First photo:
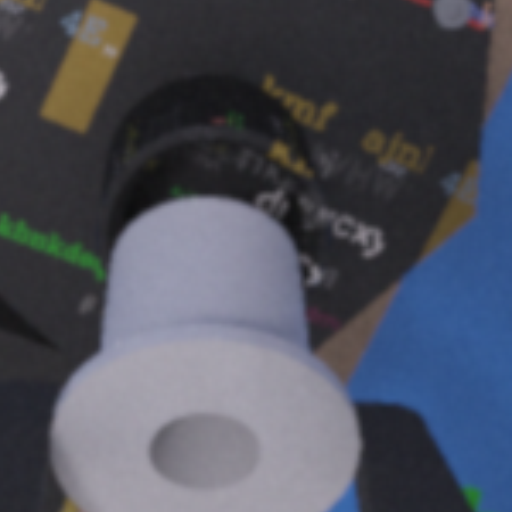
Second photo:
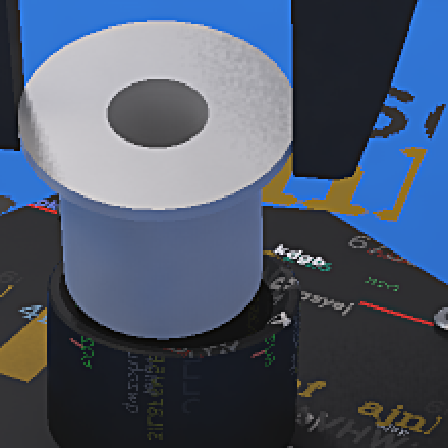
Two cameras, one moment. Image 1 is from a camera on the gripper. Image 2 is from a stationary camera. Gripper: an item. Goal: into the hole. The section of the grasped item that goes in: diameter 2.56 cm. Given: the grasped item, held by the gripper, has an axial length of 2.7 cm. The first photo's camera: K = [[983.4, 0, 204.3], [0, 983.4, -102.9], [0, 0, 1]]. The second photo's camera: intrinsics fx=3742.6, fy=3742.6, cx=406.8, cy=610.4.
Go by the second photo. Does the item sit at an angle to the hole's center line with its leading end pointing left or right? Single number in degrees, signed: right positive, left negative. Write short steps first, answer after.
Leading end at (163, 268)
20 mm back along its center line: (159, 153)
If it were straight, that would be at (166, 131)
The difference has a component of 6.4 px left
At about 7.99 px/mm, that's 6.4 / 7.99 = 0.8 mm
Its rear end leans asin(0.8 / 20) = 2° that way, so its leading end points right
Answer: 2
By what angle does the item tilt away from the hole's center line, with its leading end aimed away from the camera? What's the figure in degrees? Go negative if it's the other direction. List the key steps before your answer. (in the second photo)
Leading end at (163, 268)
20 mm back along its center line: (159, 153)
If it were straight, that would be at (166, 131)
The difference has a component of 18.3 px toward the camera
At about 3.87 px/mm, that's 18.3 / 3.87 = 4.7 mm
Its rear end leans asin(4.7 / 20) = 14° that way, so its leading end points away from the camera
Answer: 14
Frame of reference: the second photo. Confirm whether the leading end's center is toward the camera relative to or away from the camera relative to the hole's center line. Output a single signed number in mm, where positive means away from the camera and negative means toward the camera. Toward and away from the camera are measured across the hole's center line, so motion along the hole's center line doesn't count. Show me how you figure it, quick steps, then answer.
The second photo: leading end at (163, 268), hole at (174, 287)
The first photo: leading end at (204, 271), hole at (213, 237)
Let g be the gap along the axis, d the offset away from the second photo's camera, and s the offset to the right in the second photo
s ≈ -1.5 mm
In the second photo it looks 2.5 mm out along the axis: 0.86 g + 0.51 d = 2.5
In the first photo it looks 4.3 mm out along the axis: 0.49 g - 0.87 d + 0.01 s = 4.3
Solving: g = 4.4 mm, d = -2.5 mm
Answer: -2.5
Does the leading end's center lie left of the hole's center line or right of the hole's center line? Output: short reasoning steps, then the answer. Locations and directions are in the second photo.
Leading end at (163, 268), hole at (174, 287)
Gap along the axis ≈ 4.3 mm
Pushed straight in, it lands at (162, 297)
Its miss has a component of 11.6 px left
Scale that way ≈ 7.71 px/mm
Offset = 11.6 / 7.71 = 1.5 mm
Answer: left
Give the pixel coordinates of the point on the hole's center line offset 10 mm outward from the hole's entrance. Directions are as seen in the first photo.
(216, 277)
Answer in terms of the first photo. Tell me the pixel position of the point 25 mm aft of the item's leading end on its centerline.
(204, 438)
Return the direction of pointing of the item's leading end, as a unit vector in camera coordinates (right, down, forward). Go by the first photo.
[0.00, -0.41, 0.91]
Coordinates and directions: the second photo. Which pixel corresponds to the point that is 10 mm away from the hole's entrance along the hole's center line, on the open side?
(176, 220)
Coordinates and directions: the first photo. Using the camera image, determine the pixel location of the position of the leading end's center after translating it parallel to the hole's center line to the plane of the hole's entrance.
(204, 254)
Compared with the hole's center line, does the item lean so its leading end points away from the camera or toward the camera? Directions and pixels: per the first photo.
toward
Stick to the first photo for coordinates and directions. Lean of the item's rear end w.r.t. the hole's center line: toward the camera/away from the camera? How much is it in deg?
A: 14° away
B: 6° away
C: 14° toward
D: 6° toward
A
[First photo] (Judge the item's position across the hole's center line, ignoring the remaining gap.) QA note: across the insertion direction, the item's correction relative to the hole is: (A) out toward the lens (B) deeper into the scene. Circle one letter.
A
